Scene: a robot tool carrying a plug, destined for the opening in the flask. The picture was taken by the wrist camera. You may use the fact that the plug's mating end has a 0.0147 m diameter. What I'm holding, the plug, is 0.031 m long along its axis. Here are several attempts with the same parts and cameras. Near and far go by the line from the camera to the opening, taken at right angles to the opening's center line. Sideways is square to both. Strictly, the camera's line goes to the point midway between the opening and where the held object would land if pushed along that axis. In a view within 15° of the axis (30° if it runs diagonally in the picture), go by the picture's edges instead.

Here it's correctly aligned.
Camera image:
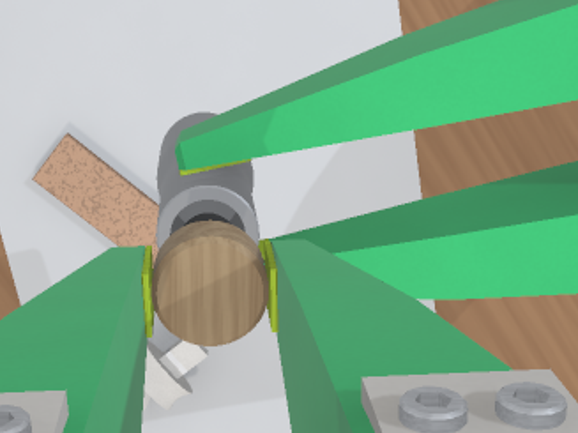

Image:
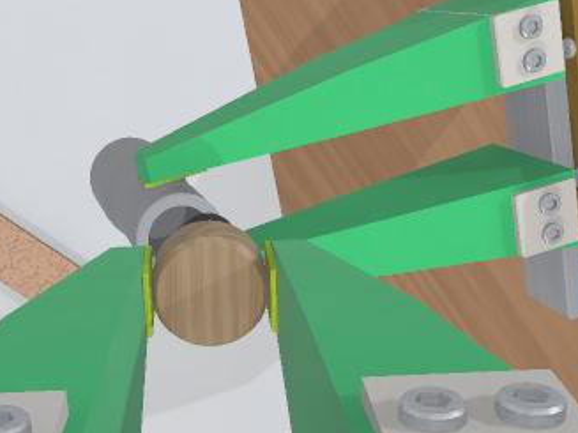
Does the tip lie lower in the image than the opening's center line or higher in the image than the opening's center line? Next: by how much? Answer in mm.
7 mm higher

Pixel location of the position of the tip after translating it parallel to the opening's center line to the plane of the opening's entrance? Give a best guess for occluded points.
x=176, y=207

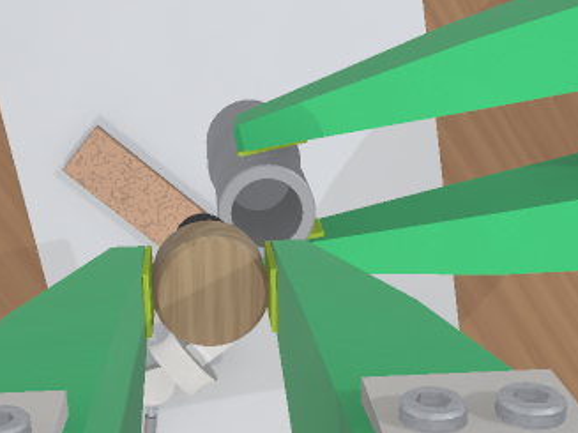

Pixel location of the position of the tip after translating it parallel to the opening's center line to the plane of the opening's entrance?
x=202, y=220

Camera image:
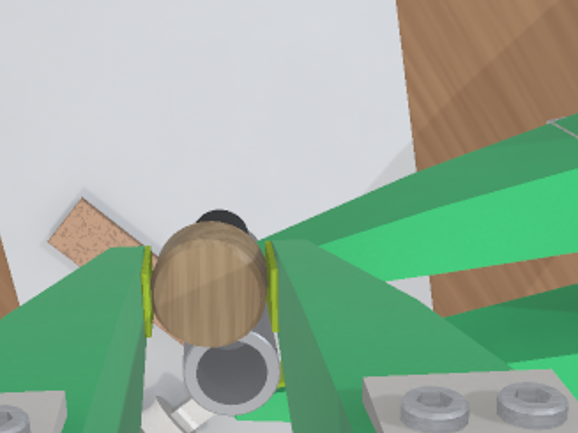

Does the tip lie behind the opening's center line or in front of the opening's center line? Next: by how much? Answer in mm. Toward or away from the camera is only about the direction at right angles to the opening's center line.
32 mm in front

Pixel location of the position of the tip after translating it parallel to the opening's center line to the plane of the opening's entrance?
x=219, y=232

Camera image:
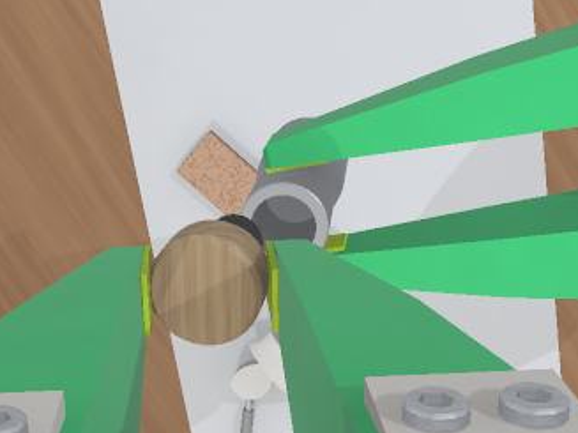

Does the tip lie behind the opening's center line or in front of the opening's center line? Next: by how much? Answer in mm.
4 mm in front

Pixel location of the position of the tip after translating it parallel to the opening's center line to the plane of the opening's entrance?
x=255, y=199

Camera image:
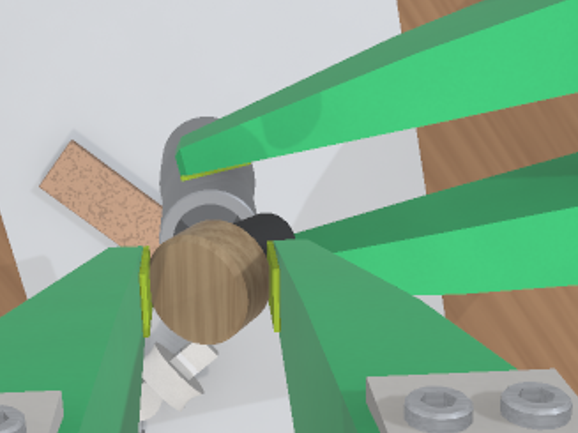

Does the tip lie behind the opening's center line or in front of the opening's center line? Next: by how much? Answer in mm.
1 mm in front

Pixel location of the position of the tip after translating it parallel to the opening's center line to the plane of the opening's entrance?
x=266, y=228

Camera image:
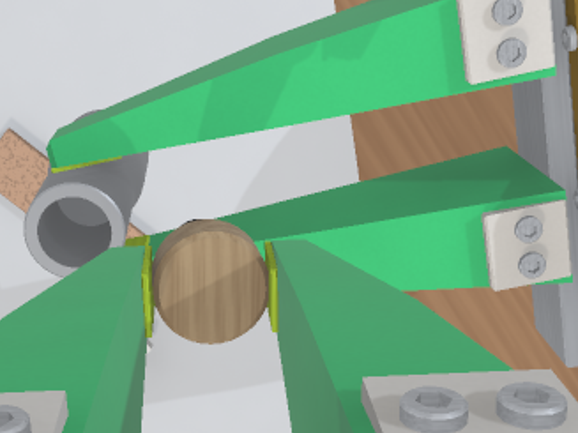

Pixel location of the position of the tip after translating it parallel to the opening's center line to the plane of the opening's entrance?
x=199, y=235

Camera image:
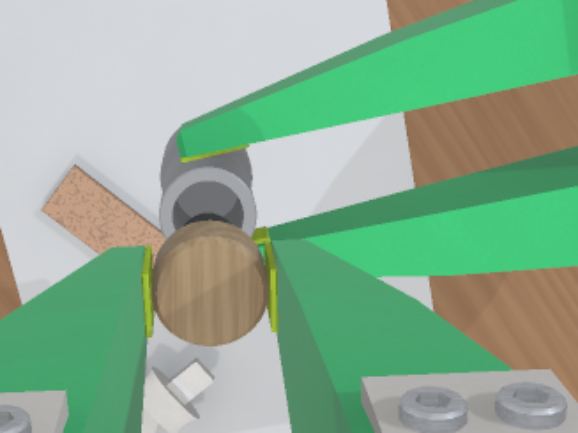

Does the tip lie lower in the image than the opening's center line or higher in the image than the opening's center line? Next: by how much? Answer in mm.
2 mm lower

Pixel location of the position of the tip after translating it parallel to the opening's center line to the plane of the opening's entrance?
x=207, y=223
